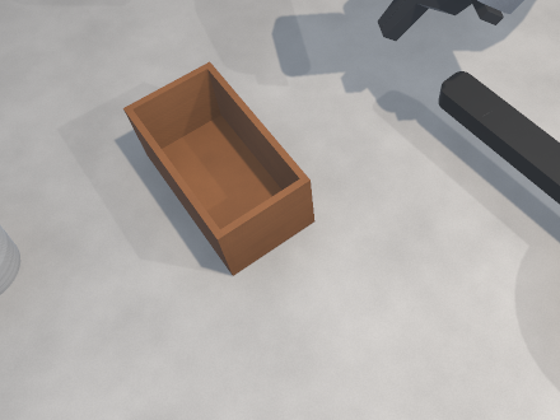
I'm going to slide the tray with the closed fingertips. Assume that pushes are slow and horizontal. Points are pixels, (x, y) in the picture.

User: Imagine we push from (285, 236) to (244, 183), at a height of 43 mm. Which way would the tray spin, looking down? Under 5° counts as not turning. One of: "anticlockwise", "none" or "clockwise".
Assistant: none
